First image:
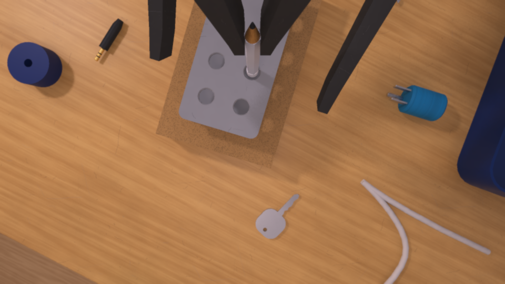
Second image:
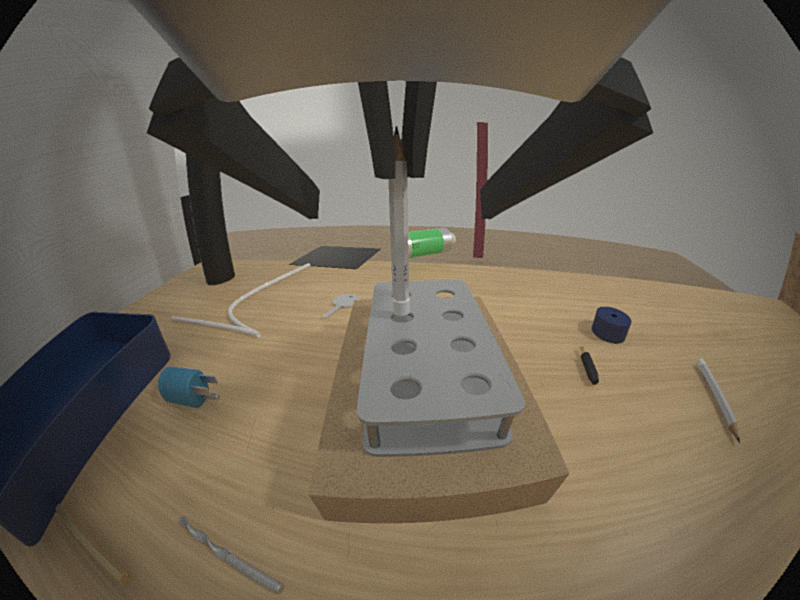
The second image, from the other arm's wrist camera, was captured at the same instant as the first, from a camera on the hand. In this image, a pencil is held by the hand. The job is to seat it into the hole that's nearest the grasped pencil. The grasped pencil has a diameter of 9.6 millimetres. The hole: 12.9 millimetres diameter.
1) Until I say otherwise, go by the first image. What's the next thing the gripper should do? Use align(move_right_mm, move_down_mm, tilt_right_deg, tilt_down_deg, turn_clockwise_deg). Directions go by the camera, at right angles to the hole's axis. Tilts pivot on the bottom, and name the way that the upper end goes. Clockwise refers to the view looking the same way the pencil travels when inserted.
align(-0.3, -0.5, 0, 0, 0)
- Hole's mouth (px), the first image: (252, 71)
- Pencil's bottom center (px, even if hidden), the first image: (252, 71)
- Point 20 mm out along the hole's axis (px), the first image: (252, 65)
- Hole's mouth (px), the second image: (402, 316)
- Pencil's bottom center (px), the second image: (401, 313)
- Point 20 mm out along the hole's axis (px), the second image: (401, 285)
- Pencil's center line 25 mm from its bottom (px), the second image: (400, 274)
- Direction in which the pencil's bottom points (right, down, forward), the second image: [0.02, 0.89, 0.45]
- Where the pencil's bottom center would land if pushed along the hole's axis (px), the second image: (401, 316)
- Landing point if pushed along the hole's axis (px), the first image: (252, 72)
